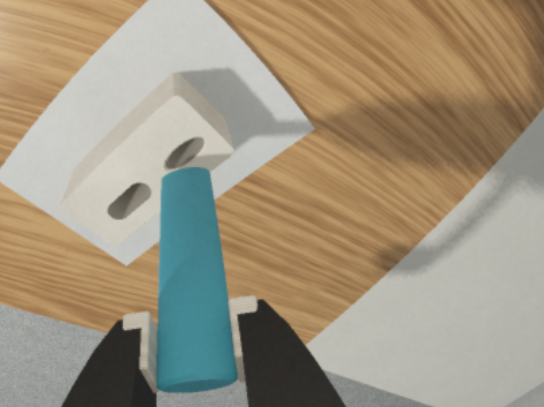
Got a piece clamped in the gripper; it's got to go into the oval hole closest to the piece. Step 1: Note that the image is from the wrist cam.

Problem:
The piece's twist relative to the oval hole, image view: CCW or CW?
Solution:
CW

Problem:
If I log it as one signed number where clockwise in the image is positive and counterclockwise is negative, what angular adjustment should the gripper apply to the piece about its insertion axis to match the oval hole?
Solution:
-31.4°

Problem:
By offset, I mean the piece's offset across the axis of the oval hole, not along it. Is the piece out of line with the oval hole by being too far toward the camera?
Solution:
No
